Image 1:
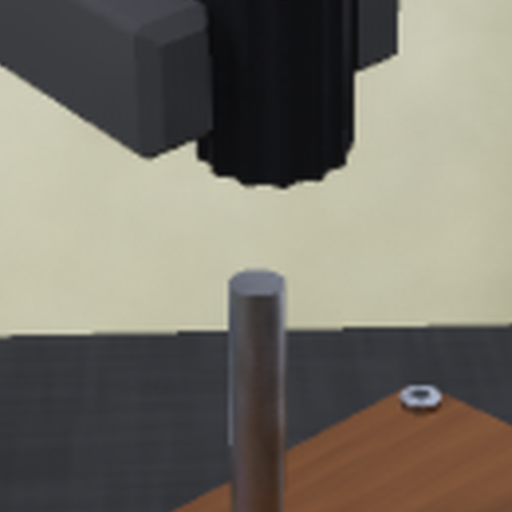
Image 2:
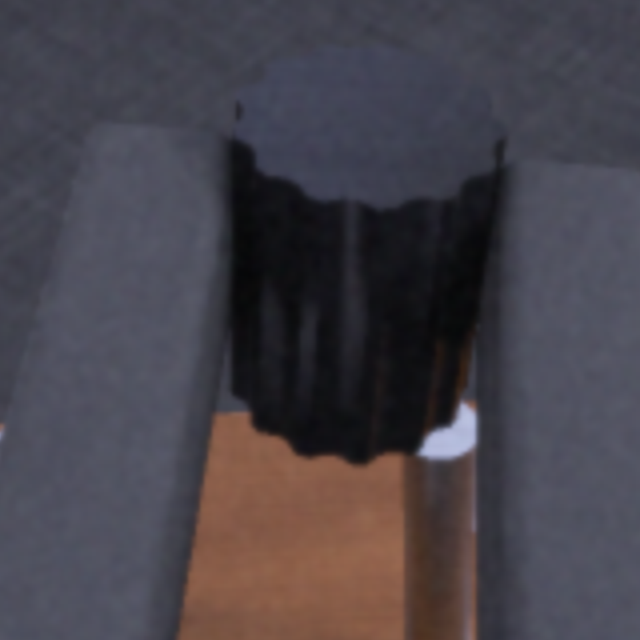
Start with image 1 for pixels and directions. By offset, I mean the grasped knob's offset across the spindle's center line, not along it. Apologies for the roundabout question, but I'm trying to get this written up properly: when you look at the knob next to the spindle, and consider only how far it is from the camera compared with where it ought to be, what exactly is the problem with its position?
It's too far from the camera
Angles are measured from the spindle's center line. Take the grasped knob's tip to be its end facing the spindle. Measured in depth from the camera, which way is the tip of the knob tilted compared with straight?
Away from the camera
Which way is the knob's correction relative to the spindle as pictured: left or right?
Left
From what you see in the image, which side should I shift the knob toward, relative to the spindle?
The left
